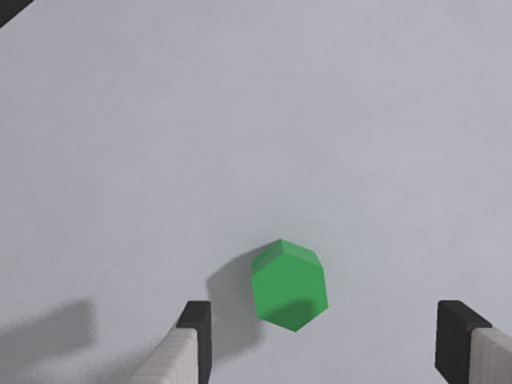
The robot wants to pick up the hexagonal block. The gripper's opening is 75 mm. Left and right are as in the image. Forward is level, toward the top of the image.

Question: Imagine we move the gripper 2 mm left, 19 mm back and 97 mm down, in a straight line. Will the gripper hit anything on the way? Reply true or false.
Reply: true
